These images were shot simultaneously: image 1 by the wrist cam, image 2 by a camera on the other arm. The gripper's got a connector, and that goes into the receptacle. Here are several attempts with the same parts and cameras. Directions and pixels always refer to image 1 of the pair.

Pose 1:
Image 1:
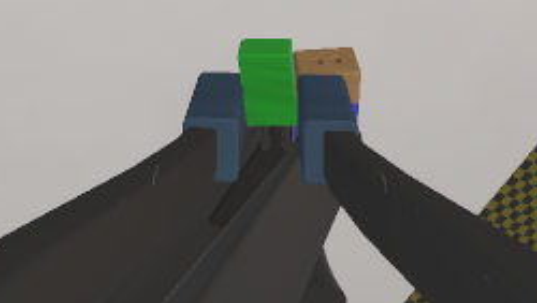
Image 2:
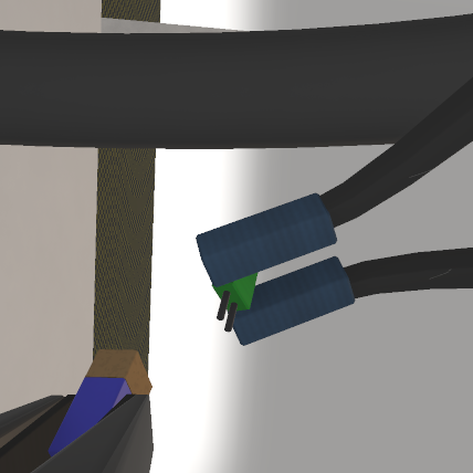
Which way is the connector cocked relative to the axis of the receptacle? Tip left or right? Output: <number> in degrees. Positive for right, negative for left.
6

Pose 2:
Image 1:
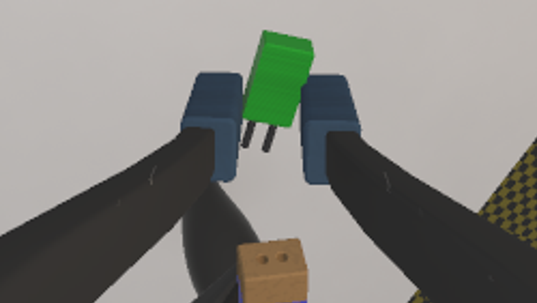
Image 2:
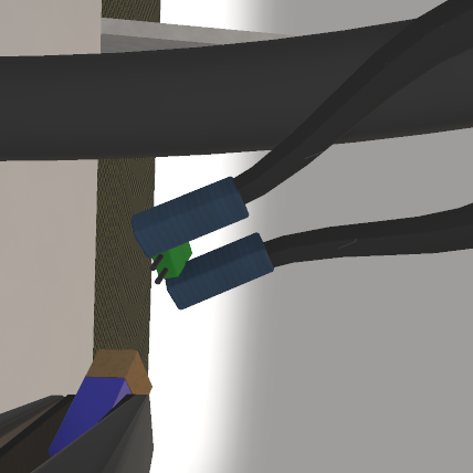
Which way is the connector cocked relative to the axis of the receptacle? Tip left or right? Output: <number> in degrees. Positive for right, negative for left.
-15

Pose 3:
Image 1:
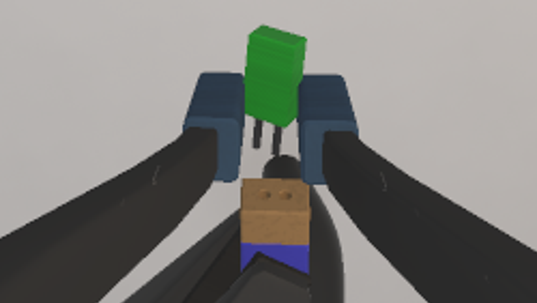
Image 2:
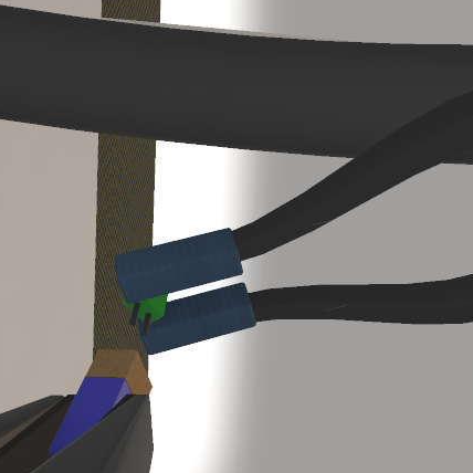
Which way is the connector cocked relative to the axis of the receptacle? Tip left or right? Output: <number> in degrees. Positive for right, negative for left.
-5

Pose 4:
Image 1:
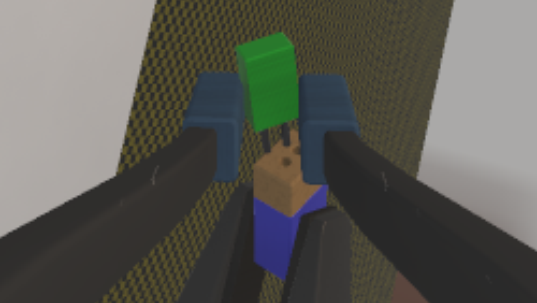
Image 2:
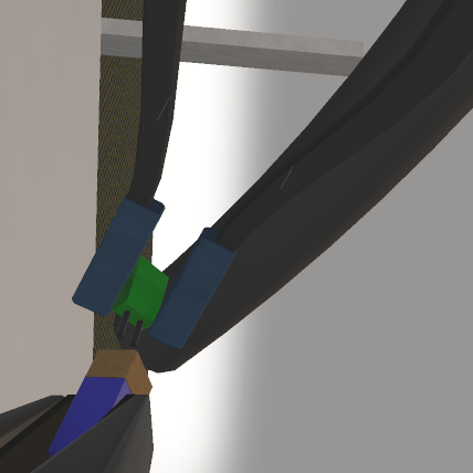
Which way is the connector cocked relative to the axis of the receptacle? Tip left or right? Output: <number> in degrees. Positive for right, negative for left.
6

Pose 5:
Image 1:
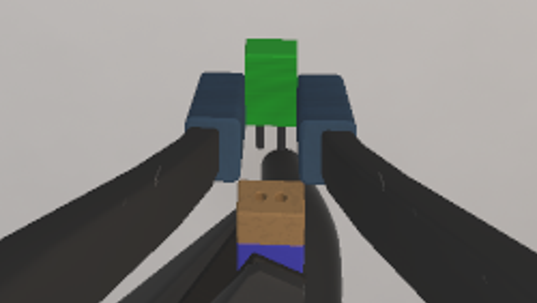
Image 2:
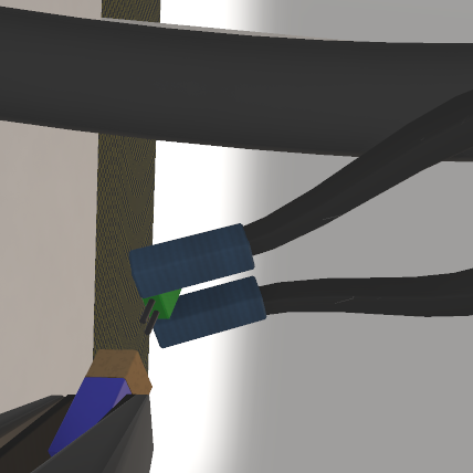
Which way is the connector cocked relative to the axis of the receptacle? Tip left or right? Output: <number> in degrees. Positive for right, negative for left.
0

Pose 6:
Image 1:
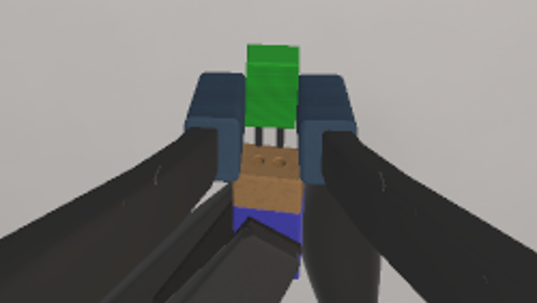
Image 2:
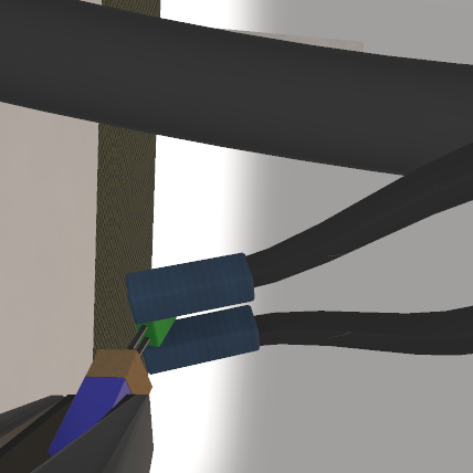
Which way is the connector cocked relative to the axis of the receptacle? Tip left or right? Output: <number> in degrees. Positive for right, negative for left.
-2
